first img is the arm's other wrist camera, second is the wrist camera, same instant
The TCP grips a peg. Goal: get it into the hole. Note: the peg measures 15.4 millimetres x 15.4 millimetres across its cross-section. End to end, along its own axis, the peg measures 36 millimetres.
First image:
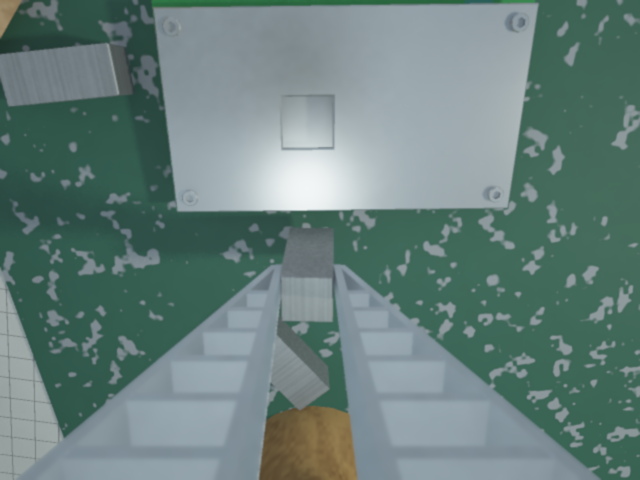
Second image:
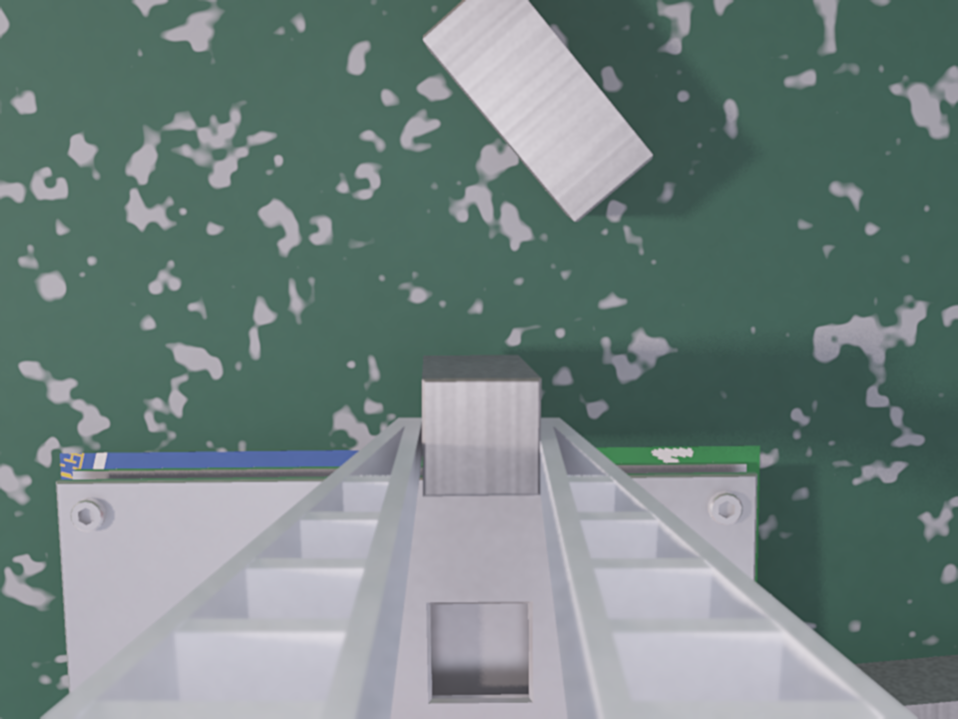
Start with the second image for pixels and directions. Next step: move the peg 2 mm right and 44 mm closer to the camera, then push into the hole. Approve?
No. That move goes the wrong way. Swing the peg's back end 3° left and 2° farther from the camera, pivoting on its tip. Move the peg 2 mm right and 44 mm farther from the camera. Then push it straight in.
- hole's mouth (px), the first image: [307, 123]
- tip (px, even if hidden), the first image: [311, 247]
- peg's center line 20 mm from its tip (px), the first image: [309, 273]
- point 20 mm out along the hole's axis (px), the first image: [307, 133]
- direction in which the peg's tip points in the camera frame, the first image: [0.05, -0.41, 0.91]
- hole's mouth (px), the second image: [480, 652]
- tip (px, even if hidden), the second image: [470, 402]
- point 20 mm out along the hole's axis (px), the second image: [479, 705]
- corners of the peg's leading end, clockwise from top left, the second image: [426, 357], [515, 357], [515, 445], [426, 446]
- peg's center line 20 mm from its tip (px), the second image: [476, 419]
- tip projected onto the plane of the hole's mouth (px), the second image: [471, 399]
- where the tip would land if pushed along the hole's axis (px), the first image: [311, 244]

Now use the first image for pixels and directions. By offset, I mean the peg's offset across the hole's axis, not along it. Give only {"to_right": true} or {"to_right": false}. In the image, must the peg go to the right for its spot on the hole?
{"to_right": false}
